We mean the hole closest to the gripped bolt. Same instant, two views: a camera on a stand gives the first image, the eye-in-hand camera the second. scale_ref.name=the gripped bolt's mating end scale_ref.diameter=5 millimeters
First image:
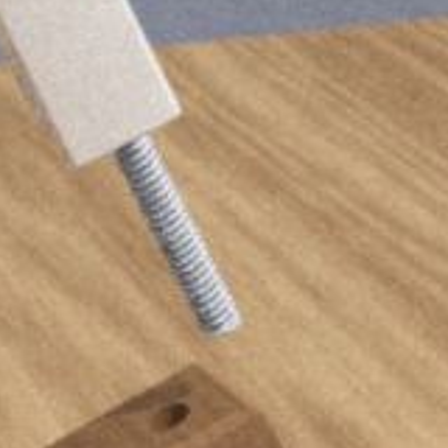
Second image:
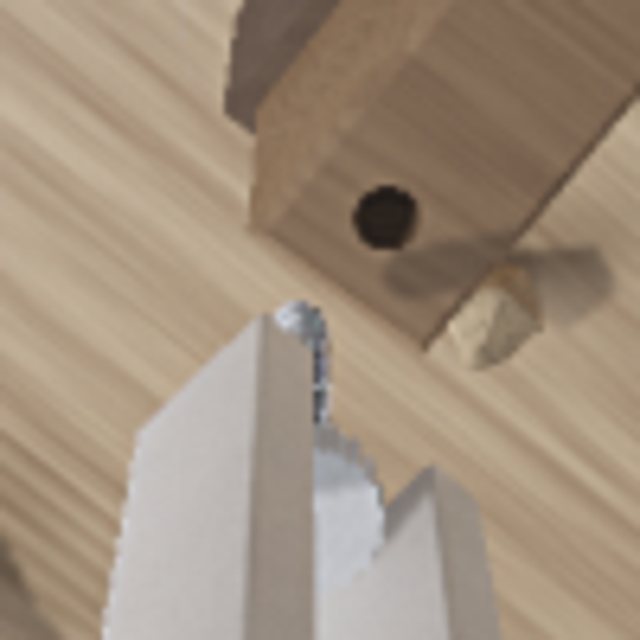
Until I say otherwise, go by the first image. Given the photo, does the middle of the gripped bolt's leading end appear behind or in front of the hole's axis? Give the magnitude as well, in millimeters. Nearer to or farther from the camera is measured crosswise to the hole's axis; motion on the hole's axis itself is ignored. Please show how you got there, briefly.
The first image: tip at [222, 327], hole at [166, 418]
The second image: tip at [299, 326], hole at [387, 218]
Let g be the gap along the axis, d the offset away from the first image's camera, and s the offset to the right in the first image
s ≈ 10.8 mm
In the first image it looks 6.7 mm out along the axis: 0.91 g + 0.41 d - 0.01 s = 6.7
In the second image it looks 8.5 mm out along the axis: 0.33 g + 0.77 d + 0.55 s = 8.5
Solving: g = 7.4 mm, d = 0.1 mm
Answer: 0.1 mm behind

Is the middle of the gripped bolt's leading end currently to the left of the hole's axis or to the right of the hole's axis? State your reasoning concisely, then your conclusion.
Tip at [222, 327], hole at [166, 418]
Gap along the axis ≈ 7.3 mm
Pushed straight in, it lands at [248, 378]
Its miss has a component of 91.5 px to the right
Scale that way ≈ 8.49 px/mm
Offset = 91.5 / 8.49 = 10.8 mm
Answer: right
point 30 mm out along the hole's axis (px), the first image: [57, 206]
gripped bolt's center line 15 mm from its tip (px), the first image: [168, 220]
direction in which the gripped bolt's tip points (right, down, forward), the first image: [0.47, 0.86, 0.21]
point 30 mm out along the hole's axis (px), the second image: [401, 346]
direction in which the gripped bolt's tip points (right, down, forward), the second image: [-0.02, -0.30, 0.96]
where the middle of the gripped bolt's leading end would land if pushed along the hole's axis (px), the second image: [299, 295]
